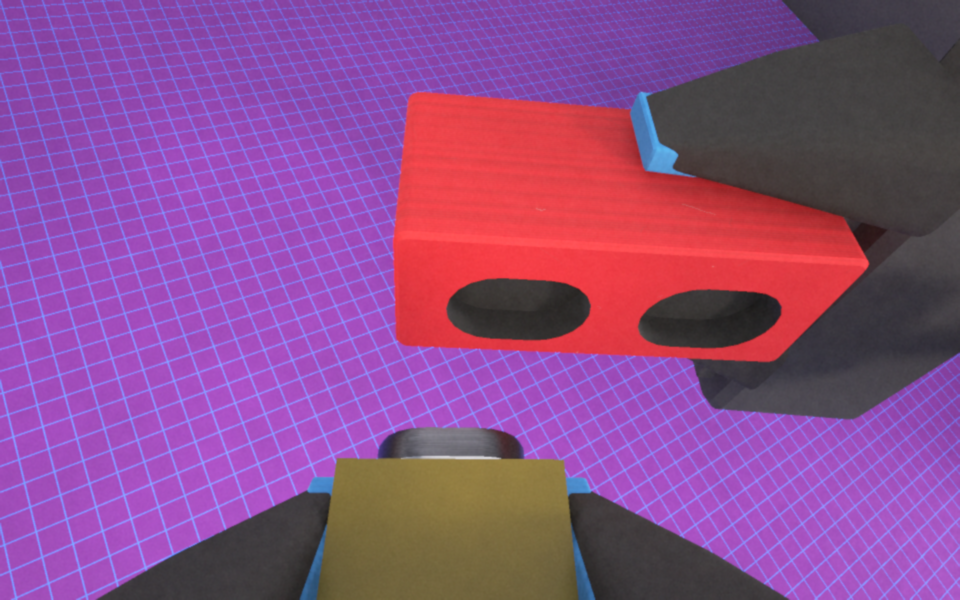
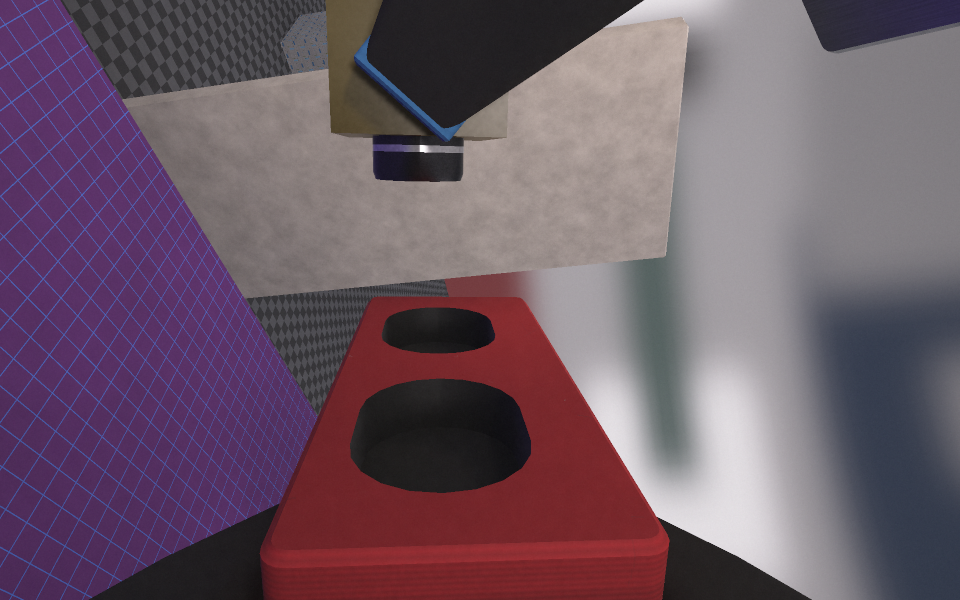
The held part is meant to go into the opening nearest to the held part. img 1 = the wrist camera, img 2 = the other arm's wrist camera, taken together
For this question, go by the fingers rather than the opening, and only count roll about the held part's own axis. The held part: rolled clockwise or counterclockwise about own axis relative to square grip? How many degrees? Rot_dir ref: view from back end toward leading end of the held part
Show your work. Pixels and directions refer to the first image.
Across its leading end, its midline runs from (383, 446) to (519, 447)
Square in the fingers, that would run from (383, 446) to (519, 447)
So it's rolled about 0°
Answer: 0 deg
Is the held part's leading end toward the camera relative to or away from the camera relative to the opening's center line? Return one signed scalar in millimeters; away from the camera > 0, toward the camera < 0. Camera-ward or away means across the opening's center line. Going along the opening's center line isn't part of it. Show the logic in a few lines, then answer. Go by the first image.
The first image: leading end at (451, 446), opening at (518, 311)
The second image: leading end at (418, 178), opening at (438, 327)
Let g be the gap along the axis, d the offset away from the first image's camera, and s the offset to the right in the first image
s ≈ -13.8 mm
In the first image it looks 24.1 mm out along the axis: 0.81 g + 0.58 d + 0.04 s = 24.1
In the second image it looks -4.5 mm across the axis (right is positive): -0.99 d + 0.13 s = -4.5
Solving: g = 28.5 mm, d = 2.7 mm
Answer: 2.7
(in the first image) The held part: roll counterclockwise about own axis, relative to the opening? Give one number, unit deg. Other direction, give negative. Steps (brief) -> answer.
Across its leading end, its midline runs from (383, 446) to (519, 447)
Matched to the opening, that would run from (383, 444) to (518, 448)
So it's rolled about 3° counterclockwise
Answer: 3
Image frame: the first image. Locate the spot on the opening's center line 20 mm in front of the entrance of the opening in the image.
(524, 397)
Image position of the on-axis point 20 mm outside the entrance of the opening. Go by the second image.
(439, 227)
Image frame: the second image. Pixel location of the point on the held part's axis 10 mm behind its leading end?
(417, 128)
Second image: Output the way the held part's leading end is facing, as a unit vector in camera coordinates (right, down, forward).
[-0.02, 0.97, 0.25]
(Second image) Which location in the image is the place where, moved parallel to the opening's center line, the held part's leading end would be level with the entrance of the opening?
(418, 309)
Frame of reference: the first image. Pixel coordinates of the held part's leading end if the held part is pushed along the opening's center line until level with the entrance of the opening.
(453, 320)
